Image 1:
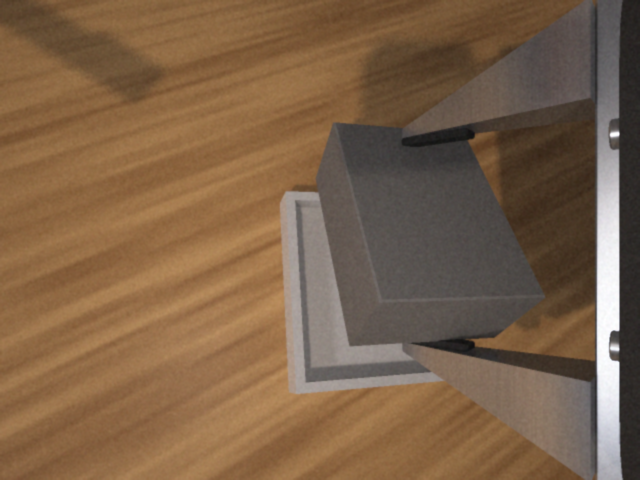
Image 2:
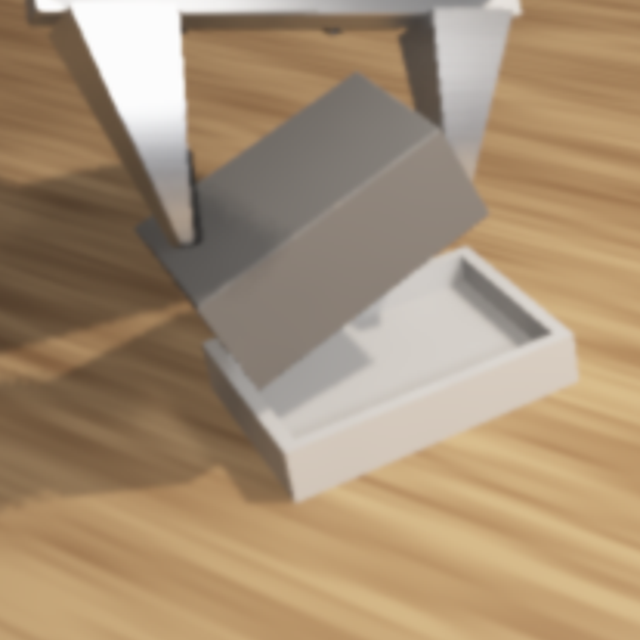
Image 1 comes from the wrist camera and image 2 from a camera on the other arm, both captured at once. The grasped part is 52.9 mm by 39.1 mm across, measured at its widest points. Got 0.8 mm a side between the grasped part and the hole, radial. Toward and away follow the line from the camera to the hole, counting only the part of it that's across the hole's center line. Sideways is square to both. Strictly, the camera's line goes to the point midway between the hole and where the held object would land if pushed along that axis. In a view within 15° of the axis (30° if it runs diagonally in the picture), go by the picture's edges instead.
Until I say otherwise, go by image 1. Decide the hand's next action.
Swing the grasped part's tail end 18 degrees toward the bottom of the picture and 10 degrees nearer to the camera, pivoting on its leading end. Move the grasped part 3.5 mm toward the bottom of the picture and 5.7 mm nearer to the camera. Then guide it straight in.
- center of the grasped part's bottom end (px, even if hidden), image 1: (397, 252)
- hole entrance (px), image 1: (364, 284)
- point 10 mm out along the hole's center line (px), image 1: (376, 278)
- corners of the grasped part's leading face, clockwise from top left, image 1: (316, 180), (431, 185), (491, 337), (350, 345)
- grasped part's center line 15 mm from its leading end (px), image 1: (418, 219)
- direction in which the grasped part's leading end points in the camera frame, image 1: [-0.23, 0.59, 0.78]
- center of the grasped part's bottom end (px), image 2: (338, 262)
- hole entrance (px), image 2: (385, 338)
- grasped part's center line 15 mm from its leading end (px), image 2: (301, 206)
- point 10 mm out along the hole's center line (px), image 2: (378, 295)
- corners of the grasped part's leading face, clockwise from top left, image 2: (194, 306), (404, 152), (488, 215), (261, 390)
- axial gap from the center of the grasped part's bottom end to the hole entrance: 18.1 mm
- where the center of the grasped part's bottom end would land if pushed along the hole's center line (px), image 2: (352, 341)
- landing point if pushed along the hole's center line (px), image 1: (373, 266)
